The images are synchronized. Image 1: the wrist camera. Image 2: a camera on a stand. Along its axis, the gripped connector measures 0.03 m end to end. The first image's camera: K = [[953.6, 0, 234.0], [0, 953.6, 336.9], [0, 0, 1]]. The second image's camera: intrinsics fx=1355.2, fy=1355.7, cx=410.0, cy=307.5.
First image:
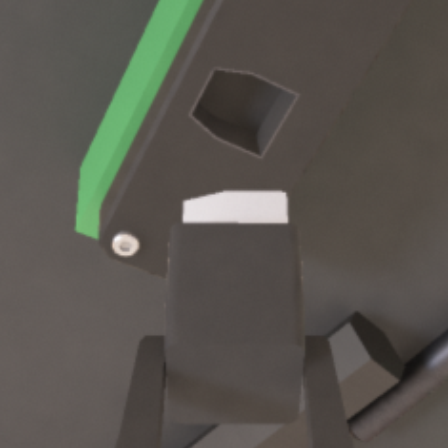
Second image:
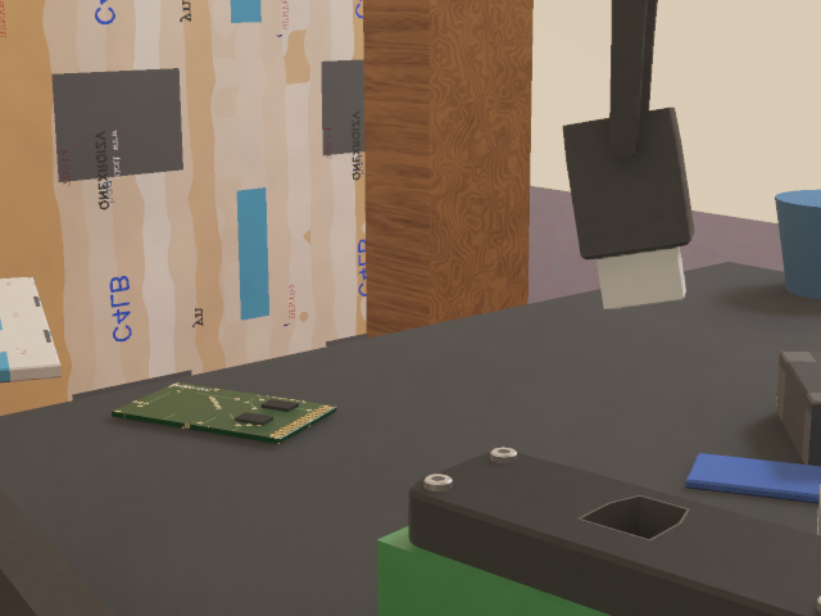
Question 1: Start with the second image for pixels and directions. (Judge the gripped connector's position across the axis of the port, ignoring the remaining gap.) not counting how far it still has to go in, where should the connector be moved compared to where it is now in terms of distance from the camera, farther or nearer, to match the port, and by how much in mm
nearer, 4.3 mm
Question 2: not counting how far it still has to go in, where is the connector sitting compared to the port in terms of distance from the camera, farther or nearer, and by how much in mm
farther, 4.3 mm
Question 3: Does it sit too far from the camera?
Yes.
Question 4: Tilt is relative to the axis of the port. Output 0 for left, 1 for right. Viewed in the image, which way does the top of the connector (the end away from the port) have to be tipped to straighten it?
1
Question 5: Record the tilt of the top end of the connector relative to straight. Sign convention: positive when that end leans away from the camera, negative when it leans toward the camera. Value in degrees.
6°
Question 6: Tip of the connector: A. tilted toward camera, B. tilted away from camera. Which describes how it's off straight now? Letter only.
A
